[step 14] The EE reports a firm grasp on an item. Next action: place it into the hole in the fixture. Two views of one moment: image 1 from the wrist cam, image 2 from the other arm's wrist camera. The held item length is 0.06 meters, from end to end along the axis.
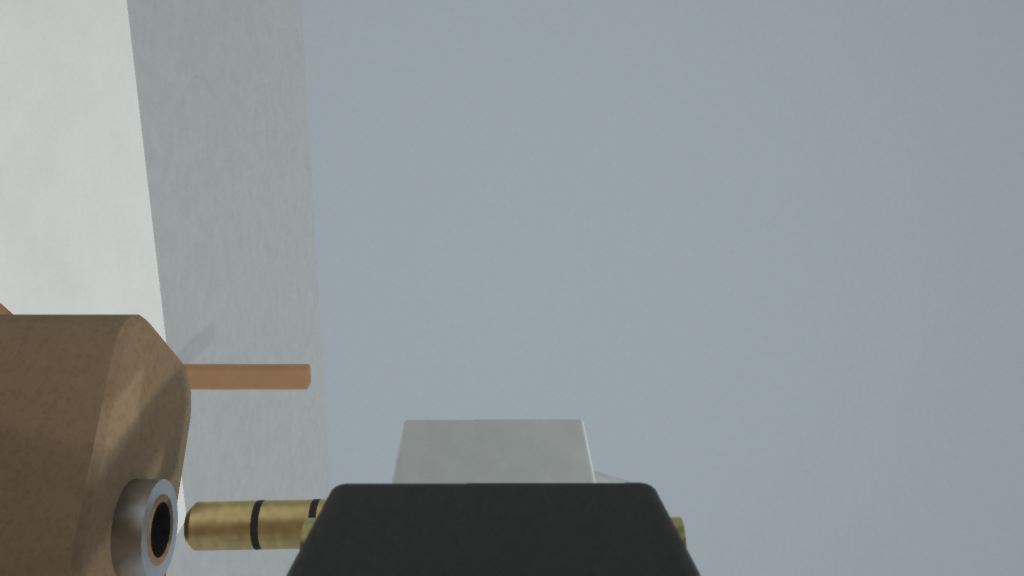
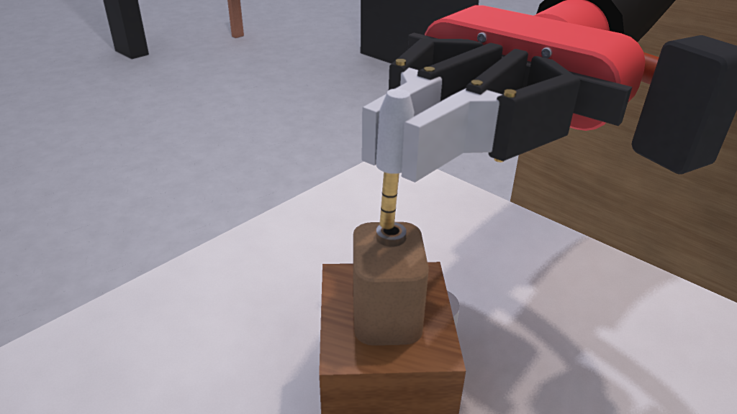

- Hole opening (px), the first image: (160, 529)
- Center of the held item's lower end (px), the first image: (189, 526)
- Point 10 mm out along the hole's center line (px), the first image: (237, 529)
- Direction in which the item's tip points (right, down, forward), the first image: [-1.00, 0.02, 0.01]
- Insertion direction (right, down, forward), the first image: [-1.00, 0.00, -0.02]
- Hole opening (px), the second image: (391, 230)
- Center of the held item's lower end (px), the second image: (386, 226)
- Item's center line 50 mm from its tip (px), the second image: (396, 119)
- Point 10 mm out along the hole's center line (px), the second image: (392, 211)
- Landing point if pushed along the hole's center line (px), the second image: (386, 231)
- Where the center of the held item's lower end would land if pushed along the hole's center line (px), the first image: (166, 526)
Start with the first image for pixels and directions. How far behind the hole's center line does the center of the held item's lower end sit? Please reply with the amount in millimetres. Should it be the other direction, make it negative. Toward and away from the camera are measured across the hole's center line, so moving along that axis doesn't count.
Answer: 2.3
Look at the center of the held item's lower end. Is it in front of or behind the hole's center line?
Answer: Behind
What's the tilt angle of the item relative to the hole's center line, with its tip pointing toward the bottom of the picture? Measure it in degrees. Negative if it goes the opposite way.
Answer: 1
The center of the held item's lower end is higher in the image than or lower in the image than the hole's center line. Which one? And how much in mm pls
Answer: Higher, 0.4 mm
